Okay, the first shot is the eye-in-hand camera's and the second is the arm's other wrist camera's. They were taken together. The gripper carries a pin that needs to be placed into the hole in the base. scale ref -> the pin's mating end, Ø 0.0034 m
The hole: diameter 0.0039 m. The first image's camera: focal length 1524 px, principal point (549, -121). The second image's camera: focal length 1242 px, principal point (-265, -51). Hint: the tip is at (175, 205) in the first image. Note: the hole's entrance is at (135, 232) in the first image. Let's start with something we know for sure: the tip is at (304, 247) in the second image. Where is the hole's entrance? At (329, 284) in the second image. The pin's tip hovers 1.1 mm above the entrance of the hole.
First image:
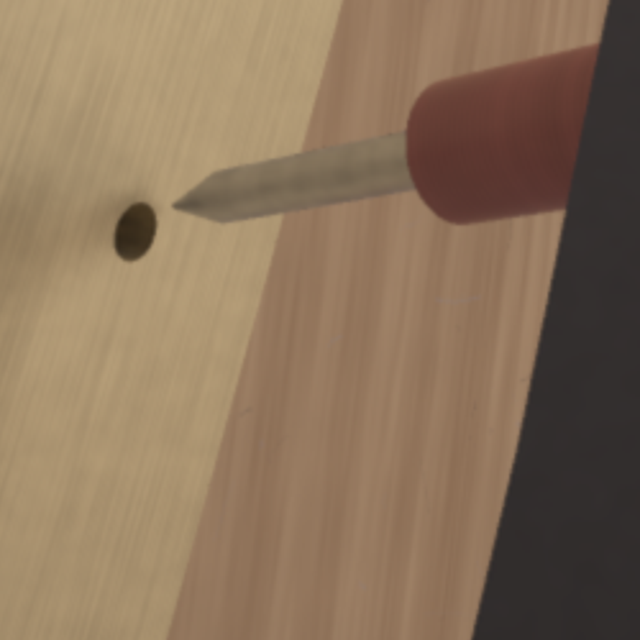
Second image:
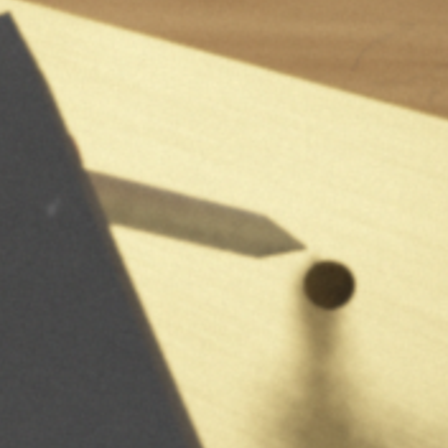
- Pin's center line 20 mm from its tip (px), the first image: (382, 165)
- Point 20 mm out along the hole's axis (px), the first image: (383, 291)
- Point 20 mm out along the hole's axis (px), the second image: (218, 189)
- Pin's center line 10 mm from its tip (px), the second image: (211, 224)
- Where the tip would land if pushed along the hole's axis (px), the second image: (310, 252)
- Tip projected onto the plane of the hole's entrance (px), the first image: (162, 203)
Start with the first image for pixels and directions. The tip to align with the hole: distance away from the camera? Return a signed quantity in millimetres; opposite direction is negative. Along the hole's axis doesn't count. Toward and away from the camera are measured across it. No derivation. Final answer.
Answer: -1.7
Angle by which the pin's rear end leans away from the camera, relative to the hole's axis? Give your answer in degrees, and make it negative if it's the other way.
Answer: -15
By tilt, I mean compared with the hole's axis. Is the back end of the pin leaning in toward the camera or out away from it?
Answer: toward
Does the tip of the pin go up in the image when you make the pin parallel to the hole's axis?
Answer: Yes
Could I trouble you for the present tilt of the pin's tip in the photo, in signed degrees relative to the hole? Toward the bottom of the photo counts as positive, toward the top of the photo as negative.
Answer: +14°
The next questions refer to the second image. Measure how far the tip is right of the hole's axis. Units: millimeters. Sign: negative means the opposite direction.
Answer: -0.6
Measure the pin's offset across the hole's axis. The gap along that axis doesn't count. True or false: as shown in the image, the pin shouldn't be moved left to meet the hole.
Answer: True
